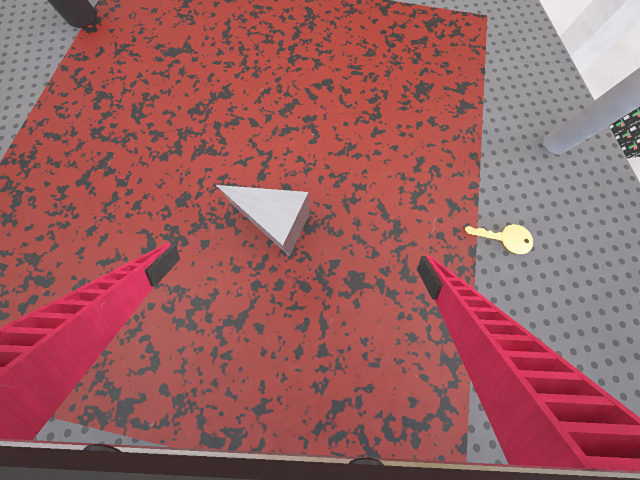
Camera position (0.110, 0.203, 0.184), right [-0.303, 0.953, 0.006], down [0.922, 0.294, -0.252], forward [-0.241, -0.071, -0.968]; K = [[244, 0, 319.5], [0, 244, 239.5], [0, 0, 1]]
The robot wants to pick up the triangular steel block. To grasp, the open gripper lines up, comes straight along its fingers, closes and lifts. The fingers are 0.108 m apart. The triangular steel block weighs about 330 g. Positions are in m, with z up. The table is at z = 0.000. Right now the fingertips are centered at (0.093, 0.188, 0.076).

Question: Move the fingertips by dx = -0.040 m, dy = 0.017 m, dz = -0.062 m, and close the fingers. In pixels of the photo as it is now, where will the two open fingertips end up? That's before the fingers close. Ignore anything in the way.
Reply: (270, 225) and (418, 232)

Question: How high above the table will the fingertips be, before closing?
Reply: 0.014 m

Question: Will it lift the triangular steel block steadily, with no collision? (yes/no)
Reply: no
